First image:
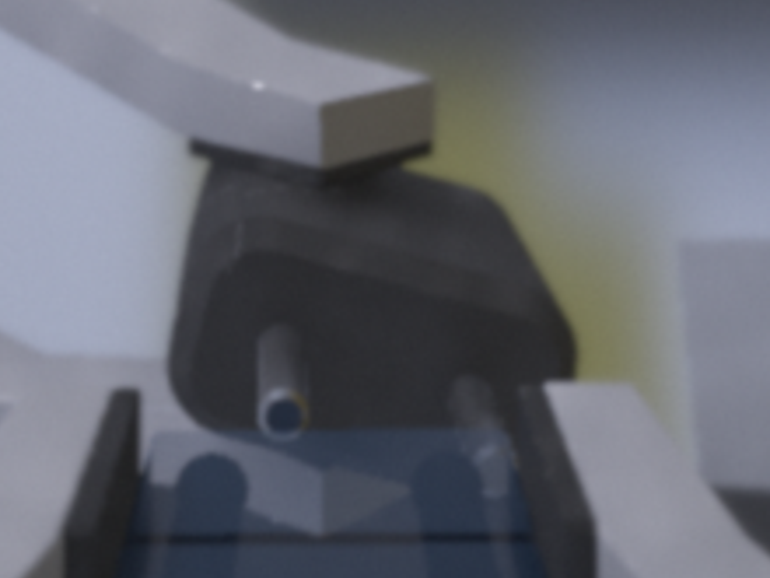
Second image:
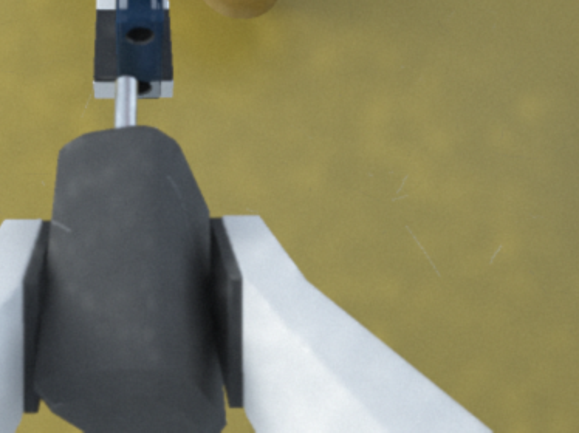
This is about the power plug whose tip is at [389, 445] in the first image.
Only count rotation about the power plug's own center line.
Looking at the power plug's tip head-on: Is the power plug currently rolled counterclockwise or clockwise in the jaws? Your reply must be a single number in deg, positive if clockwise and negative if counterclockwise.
16

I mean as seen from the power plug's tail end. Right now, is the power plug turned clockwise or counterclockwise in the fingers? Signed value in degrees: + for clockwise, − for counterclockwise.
-16

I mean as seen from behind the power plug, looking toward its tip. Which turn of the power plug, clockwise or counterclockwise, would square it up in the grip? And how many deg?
clockwise, 16°

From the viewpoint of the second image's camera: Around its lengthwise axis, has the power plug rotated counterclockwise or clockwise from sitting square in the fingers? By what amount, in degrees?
counterclockwise, 16°
